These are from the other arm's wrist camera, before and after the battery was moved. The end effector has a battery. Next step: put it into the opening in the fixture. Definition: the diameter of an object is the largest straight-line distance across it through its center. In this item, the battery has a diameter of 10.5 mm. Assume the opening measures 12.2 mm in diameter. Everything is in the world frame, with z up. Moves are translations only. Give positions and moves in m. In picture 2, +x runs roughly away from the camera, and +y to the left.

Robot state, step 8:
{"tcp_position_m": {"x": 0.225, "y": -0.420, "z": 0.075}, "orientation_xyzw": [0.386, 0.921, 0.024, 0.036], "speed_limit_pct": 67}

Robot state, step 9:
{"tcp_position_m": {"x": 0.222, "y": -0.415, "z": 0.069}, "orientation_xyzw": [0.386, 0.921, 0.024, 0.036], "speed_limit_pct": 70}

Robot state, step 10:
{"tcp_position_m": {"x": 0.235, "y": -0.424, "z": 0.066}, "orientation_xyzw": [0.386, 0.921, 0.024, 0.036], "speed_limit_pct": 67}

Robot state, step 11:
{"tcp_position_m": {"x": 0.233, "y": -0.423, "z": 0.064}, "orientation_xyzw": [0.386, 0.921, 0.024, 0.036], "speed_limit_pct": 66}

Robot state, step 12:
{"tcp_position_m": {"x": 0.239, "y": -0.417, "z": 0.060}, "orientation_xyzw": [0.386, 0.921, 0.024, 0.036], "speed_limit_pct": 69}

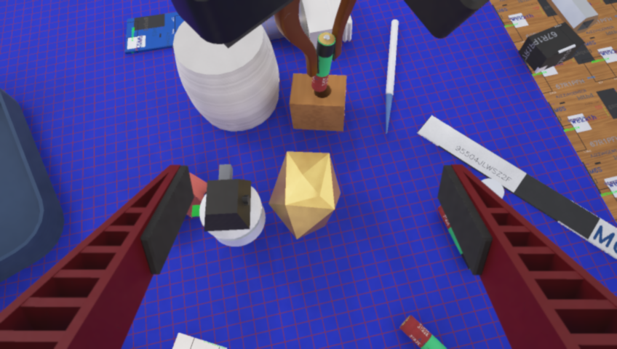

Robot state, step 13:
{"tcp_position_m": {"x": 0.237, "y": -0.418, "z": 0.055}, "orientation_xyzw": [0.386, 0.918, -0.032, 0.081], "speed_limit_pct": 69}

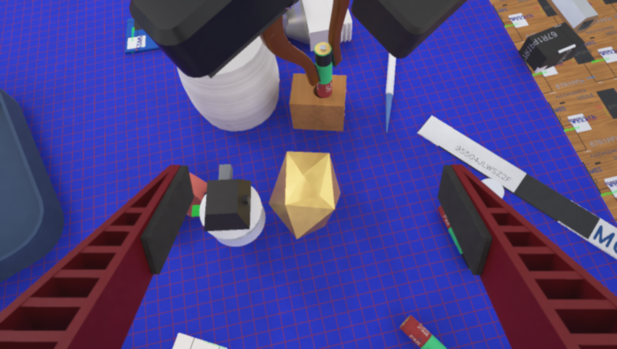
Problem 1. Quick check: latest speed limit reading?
69%
